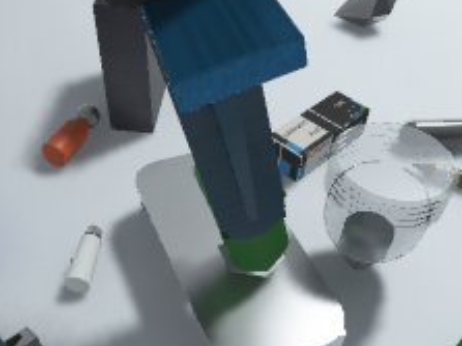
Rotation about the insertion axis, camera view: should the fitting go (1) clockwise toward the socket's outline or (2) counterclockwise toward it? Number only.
2

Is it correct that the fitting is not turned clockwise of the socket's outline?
No

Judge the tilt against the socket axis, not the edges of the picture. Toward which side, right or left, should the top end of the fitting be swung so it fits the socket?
right

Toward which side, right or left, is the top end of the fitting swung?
left

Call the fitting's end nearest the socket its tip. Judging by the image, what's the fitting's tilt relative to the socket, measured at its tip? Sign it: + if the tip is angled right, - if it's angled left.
16°

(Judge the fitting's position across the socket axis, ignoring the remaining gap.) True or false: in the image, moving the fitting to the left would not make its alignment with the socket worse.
True

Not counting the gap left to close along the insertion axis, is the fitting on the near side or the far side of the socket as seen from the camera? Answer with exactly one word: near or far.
near

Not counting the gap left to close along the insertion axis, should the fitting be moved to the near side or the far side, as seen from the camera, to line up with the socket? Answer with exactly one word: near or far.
far

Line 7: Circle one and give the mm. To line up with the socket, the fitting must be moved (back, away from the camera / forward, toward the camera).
Back, away from the camera, 4.5 mm
